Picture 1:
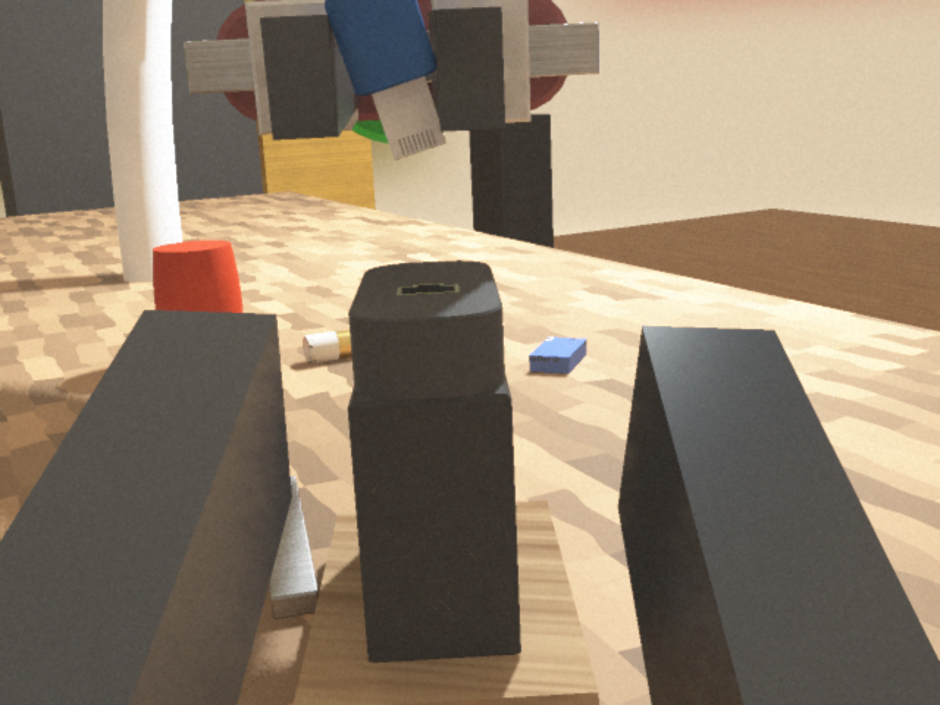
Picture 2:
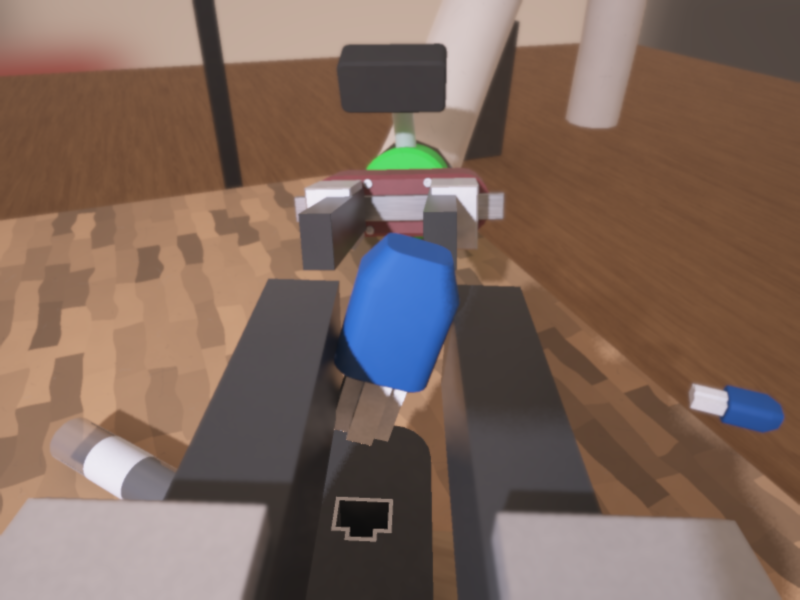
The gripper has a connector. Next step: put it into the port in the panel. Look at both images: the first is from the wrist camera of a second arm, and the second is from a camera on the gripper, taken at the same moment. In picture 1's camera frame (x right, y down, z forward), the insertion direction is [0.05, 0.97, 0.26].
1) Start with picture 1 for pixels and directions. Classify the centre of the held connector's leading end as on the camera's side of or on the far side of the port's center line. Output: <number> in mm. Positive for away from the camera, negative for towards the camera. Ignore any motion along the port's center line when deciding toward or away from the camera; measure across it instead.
0.0

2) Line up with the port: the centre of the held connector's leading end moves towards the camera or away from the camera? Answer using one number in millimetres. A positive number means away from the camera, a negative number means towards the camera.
0.0

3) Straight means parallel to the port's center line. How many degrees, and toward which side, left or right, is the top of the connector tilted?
15 degrees, left

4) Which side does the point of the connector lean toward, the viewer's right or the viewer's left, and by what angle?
The viewer's right, 15°

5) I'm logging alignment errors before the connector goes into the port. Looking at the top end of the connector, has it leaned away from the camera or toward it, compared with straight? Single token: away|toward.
toward
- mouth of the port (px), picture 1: (427, 289)
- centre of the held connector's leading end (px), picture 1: (420, 148)
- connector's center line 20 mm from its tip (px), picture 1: (389, 57)
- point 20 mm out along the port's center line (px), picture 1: (422, 199)
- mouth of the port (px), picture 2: (362, 514)
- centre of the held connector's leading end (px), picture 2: (360, 424)
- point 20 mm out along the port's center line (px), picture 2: (361, 459)
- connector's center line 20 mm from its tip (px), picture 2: (388, 343)
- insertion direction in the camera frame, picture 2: [-0.03, 0.82, 0.57]
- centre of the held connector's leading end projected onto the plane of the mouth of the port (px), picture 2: (362, 514)
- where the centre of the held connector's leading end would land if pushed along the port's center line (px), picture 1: (428, 289)

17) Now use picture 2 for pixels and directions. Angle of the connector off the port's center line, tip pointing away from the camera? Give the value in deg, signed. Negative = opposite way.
-7
